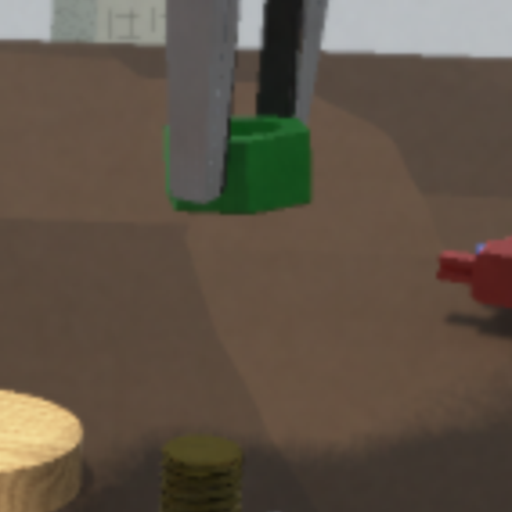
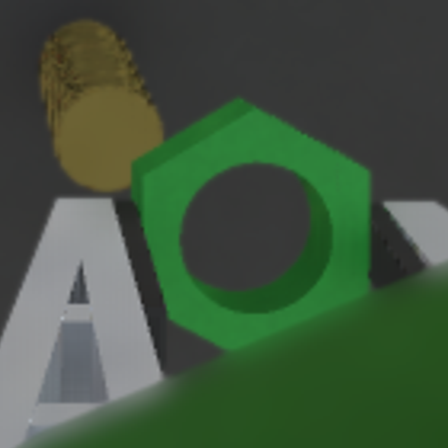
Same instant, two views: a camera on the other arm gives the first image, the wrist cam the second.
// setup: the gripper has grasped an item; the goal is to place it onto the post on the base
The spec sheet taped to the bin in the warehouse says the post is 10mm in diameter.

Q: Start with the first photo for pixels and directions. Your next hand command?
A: Tilt the item's tail end 5° right and 3° closer to the camera, pivoting on its leading end. Shift the item 2.7 mm left and 7.1 mm closer to the camera. Then slide it straight on.

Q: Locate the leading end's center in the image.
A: (238, 200)

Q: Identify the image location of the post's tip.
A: (203, 448)

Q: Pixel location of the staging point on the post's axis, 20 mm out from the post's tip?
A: (210, 287)

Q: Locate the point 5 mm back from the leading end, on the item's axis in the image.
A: (237, 157)

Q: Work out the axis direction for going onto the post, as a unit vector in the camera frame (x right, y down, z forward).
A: [-0.07, 0.92, 0.38]

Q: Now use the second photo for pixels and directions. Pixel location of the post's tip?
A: (108, 140)

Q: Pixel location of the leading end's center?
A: (238, 219)

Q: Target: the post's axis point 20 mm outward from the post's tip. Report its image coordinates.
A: (127, 195)

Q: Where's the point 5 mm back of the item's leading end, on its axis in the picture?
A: (248, 230)

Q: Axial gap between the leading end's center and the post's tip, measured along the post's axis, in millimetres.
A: 28.7 mm

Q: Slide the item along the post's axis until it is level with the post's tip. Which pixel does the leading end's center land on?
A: (194, 136)

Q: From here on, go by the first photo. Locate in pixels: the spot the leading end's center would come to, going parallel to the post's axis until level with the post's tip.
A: (226, 428)
